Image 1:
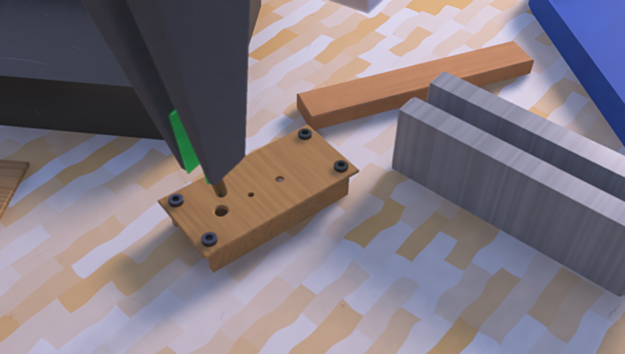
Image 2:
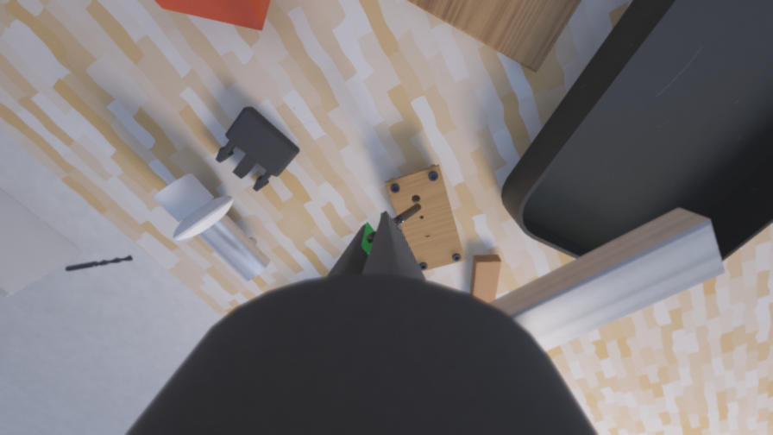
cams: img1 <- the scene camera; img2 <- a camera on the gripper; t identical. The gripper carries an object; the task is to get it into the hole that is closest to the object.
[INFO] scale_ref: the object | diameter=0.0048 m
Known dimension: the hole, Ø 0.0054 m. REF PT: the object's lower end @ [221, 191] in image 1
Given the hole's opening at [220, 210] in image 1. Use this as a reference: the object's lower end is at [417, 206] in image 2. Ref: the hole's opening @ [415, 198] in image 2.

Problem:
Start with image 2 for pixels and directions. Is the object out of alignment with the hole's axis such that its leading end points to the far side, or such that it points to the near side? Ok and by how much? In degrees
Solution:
14° to the far side
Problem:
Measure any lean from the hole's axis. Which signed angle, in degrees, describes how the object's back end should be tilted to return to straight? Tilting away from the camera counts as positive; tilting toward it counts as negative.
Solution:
+14°
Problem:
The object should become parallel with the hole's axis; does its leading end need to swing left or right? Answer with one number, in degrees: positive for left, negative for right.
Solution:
+24
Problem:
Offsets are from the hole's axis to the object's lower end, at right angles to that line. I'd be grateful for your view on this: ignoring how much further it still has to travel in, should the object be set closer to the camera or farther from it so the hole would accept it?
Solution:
closer
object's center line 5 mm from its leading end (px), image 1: [219, 188]
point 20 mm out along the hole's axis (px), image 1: [216, 175]
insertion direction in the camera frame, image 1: [-0.01, 0.69, 0.72]
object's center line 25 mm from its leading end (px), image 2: [401, 218]
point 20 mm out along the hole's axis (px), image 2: [417, 212]
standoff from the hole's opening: 9.6 mm
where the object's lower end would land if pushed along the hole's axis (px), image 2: [416, 200]
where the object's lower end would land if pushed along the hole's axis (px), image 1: [223, 208]
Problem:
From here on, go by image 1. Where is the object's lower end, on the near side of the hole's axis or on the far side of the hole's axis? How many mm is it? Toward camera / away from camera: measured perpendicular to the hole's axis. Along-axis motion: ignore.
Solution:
1.0 mm to the far side
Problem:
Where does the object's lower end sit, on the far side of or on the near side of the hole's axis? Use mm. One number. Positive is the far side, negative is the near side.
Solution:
+1.0
